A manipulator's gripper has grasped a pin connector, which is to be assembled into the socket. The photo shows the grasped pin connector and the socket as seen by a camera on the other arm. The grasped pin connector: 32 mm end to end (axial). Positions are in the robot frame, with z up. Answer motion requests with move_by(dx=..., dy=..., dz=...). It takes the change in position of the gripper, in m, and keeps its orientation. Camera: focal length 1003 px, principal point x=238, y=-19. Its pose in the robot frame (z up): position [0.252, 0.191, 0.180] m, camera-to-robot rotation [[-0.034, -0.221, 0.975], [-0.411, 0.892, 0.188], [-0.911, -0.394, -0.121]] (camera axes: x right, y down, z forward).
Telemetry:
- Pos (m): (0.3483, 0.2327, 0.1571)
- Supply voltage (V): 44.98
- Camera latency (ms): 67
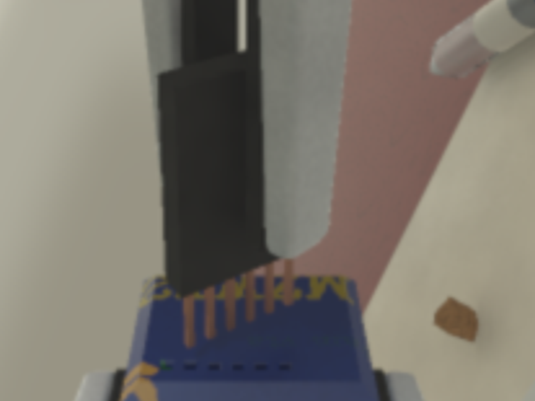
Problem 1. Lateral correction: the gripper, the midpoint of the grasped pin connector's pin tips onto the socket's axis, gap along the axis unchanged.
move_by(dx=-0.0037, dy=0.0008, dz=0.0015)

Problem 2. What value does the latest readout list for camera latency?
67 ms
